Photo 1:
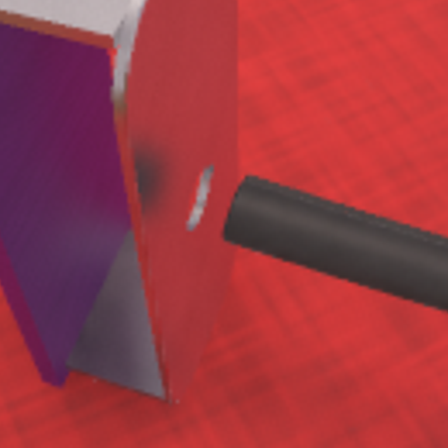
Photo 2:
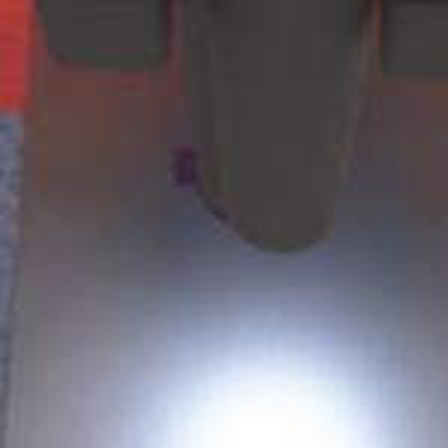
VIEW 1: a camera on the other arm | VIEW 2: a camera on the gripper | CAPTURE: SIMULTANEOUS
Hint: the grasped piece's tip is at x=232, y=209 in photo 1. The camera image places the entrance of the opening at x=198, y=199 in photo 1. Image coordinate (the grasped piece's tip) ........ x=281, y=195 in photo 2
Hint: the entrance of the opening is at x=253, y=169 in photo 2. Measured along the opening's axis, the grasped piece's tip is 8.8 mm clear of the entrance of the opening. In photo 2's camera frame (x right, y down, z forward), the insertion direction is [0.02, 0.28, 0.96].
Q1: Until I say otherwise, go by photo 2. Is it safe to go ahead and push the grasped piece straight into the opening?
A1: No. Tilt the grasped piece's back end 6° down in the image, pivoting on its tip. Shift the grasped piece 3.2 mm left and 4.7 mm up in the image. Then slide it straight in.
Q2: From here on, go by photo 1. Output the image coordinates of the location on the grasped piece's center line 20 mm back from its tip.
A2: x=322, y=239
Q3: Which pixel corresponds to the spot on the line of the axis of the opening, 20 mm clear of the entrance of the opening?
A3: x=286, y=222
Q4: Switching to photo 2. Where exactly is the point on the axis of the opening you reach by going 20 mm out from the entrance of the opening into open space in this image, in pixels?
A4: x=251, y=135
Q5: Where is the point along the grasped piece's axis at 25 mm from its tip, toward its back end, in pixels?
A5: x=284, y=127
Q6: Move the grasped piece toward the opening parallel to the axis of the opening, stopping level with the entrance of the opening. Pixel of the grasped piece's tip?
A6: x=281, y=208
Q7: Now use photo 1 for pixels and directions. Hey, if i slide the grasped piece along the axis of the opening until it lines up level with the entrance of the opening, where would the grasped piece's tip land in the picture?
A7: x=192, y=199
